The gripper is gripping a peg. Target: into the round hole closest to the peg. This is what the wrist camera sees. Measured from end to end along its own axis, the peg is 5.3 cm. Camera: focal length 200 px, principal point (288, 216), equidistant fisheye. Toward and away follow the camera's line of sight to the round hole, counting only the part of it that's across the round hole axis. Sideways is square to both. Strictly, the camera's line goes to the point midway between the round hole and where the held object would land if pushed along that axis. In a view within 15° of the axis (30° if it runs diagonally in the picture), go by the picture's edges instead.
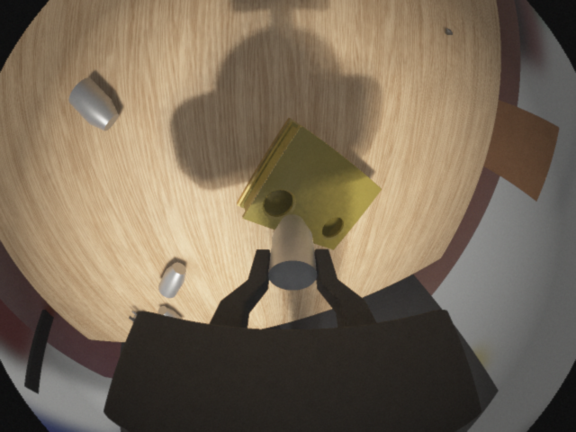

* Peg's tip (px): (292, 224)
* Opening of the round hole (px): (279, 204)
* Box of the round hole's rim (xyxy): [264, 191, 294, 217]
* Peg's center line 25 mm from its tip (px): (292, 245)
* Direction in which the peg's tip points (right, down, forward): [0.01, -0.57, 0.82]
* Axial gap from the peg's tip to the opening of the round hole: 40 mm
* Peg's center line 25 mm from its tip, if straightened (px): (303, 244)
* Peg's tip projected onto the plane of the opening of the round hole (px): (279, 200)
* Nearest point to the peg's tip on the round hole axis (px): (292, 229)

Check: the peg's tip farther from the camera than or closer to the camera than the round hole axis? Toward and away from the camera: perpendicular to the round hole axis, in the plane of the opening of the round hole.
Closer

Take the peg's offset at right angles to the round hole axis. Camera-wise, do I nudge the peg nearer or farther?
farther

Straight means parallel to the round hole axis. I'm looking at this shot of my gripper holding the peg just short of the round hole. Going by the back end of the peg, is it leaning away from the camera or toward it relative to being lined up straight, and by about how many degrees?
Toward the camera, 8°

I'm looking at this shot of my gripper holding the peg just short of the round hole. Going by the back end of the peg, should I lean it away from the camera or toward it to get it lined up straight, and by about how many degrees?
Away from the camera, 8°

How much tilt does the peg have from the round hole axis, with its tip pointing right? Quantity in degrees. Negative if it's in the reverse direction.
17
